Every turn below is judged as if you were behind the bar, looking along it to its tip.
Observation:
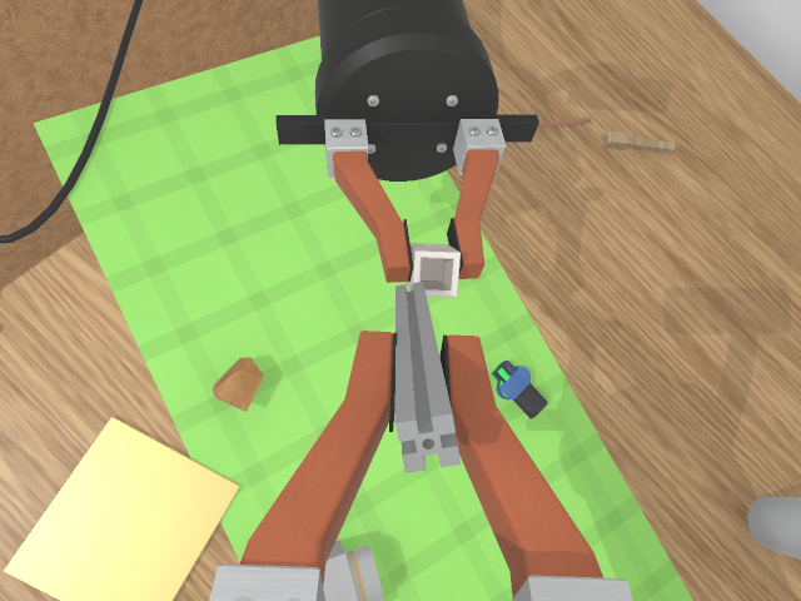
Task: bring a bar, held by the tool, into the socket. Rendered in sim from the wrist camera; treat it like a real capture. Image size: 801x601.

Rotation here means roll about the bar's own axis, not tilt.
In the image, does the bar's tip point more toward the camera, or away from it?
Away
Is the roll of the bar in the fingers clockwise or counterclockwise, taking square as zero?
Counterclockwise
